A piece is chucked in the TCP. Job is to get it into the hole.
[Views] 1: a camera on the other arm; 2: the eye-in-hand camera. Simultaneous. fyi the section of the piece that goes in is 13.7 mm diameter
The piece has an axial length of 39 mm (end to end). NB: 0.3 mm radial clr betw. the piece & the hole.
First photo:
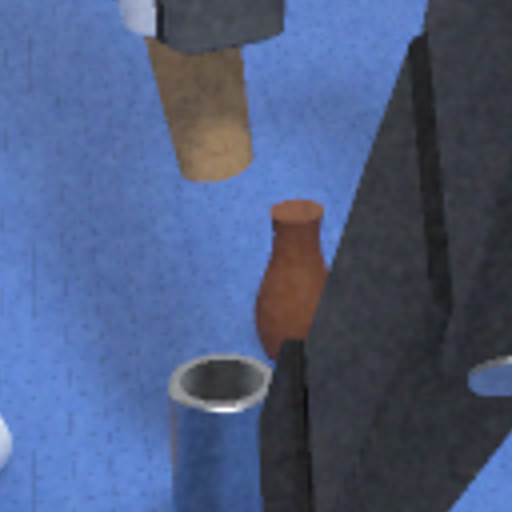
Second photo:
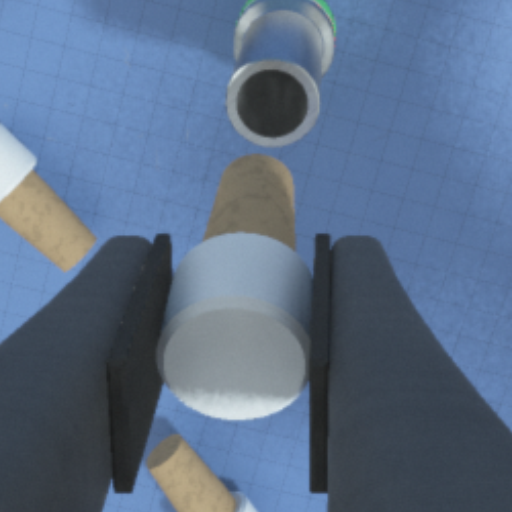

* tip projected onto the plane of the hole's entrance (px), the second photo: (272, 104)
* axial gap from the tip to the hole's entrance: 39 mm
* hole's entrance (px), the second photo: (272, 103)
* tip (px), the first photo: (216, 164)
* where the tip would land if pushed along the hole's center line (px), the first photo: (222, 380)
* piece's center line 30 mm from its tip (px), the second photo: (240, 313)
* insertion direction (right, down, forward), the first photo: [0.09, 0.79, 0.60]
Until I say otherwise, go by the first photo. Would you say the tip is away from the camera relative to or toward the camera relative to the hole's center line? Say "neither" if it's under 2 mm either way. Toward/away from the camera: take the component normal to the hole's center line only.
neither
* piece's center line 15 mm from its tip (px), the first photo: (199, 73)
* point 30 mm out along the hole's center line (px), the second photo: (260, 162)
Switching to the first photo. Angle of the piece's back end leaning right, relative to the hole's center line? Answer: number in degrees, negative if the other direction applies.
-9
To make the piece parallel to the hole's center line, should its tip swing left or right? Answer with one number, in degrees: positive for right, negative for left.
-9
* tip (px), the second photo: (256, 185)
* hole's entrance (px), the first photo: (222, 380)
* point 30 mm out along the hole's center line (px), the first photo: (218, 217)
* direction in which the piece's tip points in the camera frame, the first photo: [0.24, 0.74, 0.62]
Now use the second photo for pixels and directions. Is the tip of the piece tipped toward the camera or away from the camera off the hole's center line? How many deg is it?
toward, 9°
